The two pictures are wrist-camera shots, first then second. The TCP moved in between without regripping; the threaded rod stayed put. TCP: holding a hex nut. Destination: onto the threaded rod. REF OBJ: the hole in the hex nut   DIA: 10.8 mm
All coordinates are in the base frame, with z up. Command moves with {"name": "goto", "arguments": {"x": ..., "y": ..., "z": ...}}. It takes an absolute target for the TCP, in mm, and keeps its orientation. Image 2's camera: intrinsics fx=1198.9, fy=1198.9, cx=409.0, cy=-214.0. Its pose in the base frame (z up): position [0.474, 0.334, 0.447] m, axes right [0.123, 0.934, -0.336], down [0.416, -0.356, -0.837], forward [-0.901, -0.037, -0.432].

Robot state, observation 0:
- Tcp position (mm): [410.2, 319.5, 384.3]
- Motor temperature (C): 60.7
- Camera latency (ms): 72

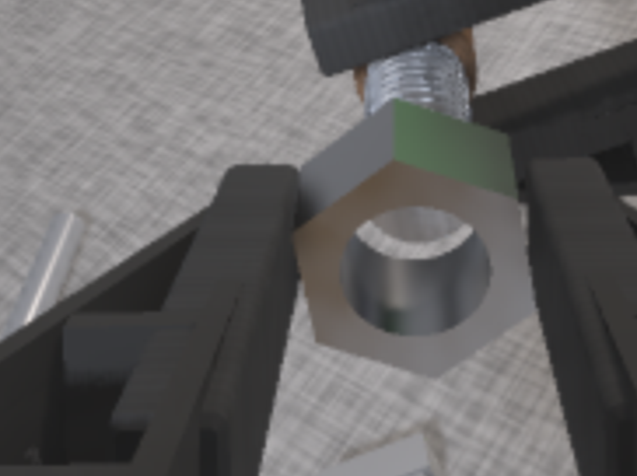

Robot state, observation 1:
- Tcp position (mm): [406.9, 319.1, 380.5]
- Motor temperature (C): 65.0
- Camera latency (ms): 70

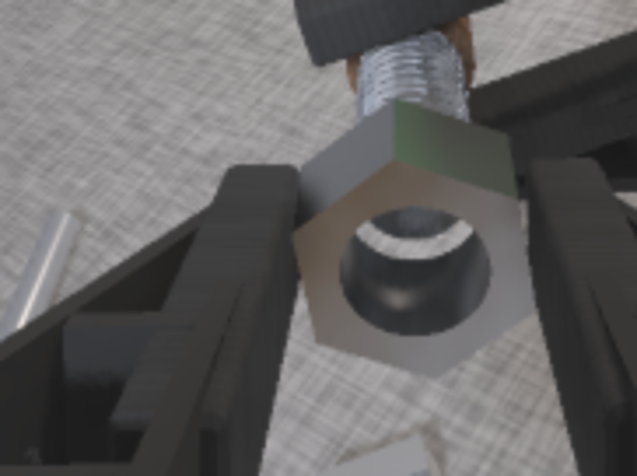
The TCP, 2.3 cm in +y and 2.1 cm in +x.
{"name": "goto", "arguments": {"x": 427.9, "y": 342.1, "z": 380.5}}

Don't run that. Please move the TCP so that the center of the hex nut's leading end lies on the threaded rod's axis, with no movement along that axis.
{"name": "goto", "arguments": {"x": 406.9, "y": 319.1, "z": 380.5}}
